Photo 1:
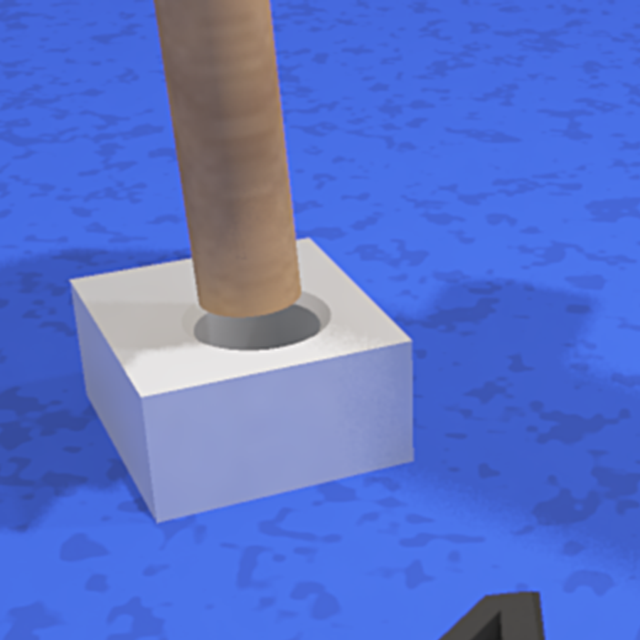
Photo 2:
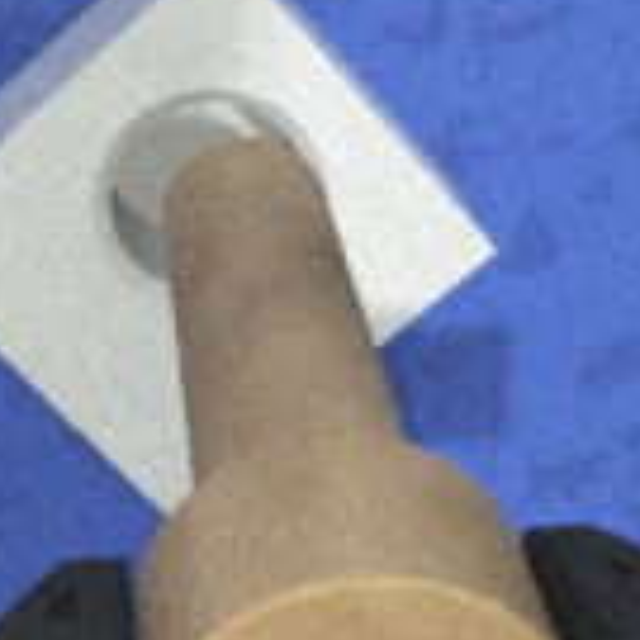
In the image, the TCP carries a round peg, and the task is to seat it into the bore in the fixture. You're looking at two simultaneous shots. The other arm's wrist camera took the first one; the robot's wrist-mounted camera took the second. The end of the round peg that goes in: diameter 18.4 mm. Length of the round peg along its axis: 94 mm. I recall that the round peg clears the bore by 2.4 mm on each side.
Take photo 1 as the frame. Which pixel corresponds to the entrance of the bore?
(256, 317)
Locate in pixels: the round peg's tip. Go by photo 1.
(250, 296)
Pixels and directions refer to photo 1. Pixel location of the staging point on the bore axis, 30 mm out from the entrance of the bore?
(245, 158)
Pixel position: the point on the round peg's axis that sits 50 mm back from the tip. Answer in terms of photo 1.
(212, 7)
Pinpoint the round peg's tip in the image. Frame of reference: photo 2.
(245, 215)
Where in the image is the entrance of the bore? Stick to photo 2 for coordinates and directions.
(210, 205)
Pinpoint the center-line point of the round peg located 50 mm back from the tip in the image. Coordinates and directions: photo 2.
(292, 435)
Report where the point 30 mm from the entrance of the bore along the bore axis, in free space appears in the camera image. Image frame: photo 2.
(234, 301)
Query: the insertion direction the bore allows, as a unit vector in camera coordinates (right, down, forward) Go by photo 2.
[0.00, -0.43, 0.90]
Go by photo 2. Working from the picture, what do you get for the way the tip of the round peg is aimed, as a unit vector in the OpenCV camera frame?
[0.01, -0.49, 0.87]
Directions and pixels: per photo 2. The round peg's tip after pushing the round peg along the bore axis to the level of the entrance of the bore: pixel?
(240, 199)
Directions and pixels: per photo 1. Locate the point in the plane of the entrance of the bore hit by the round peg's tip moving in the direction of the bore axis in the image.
(252, 325)
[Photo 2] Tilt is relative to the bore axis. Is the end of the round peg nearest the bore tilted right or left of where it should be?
right
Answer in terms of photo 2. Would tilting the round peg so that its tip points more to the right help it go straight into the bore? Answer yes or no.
no
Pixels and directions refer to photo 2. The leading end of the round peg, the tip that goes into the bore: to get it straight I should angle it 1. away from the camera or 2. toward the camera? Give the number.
1
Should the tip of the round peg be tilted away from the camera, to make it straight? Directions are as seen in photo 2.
Yes
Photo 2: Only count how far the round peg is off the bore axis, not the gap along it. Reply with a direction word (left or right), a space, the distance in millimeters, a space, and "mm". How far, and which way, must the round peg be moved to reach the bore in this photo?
left 3 mm
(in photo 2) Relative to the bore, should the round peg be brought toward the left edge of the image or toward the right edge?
It should be brought toward the left edge.
